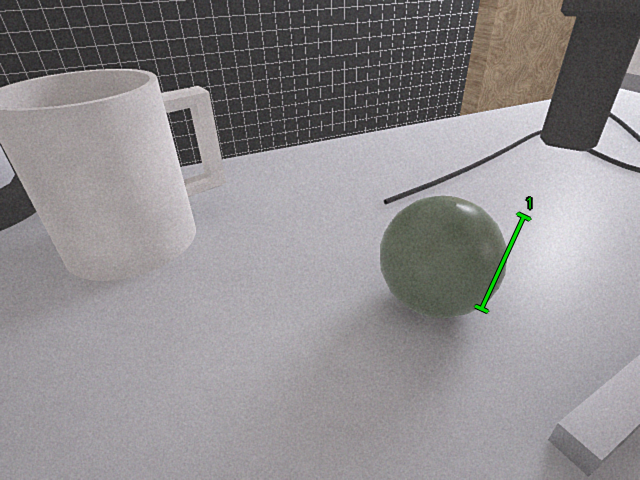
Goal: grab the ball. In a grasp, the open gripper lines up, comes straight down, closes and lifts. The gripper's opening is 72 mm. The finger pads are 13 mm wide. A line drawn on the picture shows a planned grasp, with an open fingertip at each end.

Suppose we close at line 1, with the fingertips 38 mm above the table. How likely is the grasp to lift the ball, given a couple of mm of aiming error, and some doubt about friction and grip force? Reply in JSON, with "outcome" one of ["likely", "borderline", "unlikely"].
{"outcome": "unlikely"}

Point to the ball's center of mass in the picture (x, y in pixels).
(440, 256)
